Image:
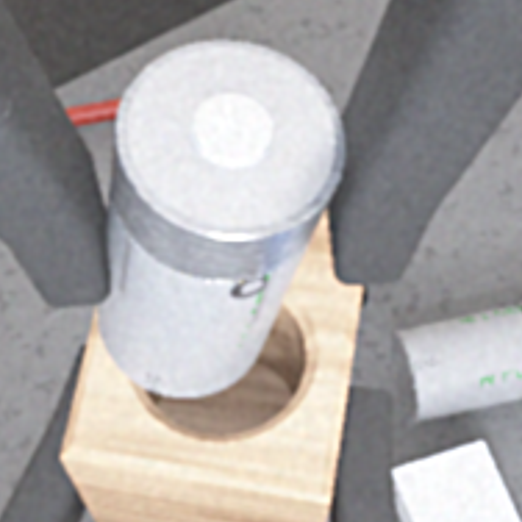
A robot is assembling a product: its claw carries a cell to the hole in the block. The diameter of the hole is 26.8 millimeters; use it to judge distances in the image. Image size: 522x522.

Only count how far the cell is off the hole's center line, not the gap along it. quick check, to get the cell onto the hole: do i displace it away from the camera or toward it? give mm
toward the camera, 3.6 mm
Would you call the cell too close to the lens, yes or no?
No
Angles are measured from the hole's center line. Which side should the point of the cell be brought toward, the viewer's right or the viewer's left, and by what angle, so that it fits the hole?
The viewer's right, 10°
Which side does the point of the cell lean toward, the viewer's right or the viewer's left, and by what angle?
The viewer's left, 10°
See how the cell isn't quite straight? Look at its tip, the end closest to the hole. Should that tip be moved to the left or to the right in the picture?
Right
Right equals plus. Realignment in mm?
5.5 mm
